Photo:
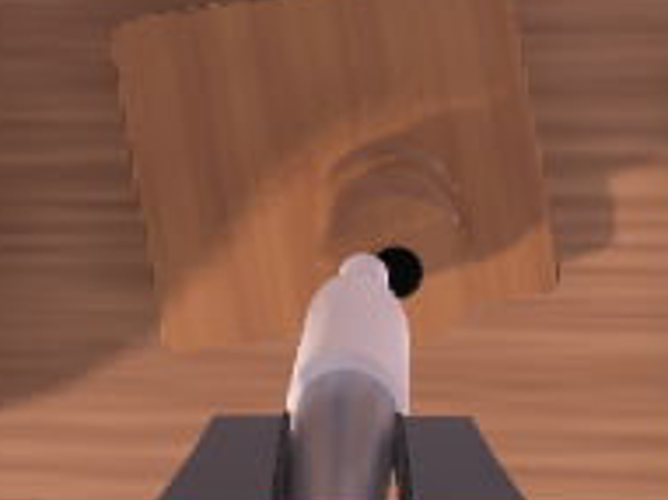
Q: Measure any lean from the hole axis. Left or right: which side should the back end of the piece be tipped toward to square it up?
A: Right
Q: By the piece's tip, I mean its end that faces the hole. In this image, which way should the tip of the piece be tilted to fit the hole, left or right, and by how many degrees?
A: Left, 4.3 degrees
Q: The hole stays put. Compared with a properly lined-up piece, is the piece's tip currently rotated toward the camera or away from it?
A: The tip is rotated 3.7° toward the camera.
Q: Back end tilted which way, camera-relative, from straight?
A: Away from the camera.
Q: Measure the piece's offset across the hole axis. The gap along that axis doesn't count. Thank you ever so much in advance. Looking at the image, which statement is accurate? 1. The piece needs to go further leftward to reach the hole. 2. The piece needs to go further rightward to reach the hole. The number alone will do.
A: 2
